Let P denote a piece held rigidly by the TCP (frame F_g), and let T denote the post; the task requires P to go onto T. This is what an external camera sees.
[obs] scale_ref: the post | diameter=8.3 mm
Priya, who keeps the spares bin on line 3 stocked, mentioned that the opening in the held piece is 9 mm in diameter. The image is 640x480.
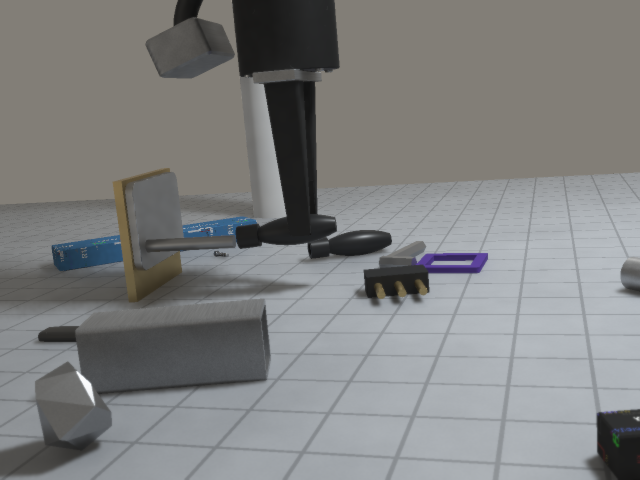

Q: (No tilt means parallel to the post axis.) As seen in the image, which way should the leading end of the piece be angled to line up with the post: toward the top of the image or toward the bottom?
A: top

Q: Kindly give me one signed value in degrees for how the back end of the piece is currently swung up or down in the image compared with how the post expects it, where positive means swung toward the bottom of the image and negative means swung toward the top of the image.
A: -5°

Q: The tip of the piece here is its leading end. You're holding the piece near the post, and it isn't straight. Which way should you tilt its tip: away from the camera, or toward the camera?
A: away

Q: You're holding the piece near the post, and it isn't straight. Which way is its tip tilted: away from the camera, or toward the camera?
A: toward
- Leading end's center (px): x=238, y=237
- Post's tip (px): x=234, y=241
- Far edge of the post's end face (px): x=236, y=241
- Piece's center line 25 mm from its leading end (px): x=276, y=232
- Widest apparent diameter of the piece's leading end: 23 px
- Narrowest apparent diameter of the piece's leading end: 5 px
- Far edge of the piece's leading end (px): x=241, y=237
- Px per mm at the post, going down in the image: 1.6
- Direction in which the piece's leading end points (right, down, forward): [-0.98, 0.13, 0.12]
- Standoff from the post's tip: 3.1 mm
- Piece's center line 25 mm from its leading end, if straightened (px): x=276, y=235
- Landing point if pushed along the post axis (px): x=233, y=237
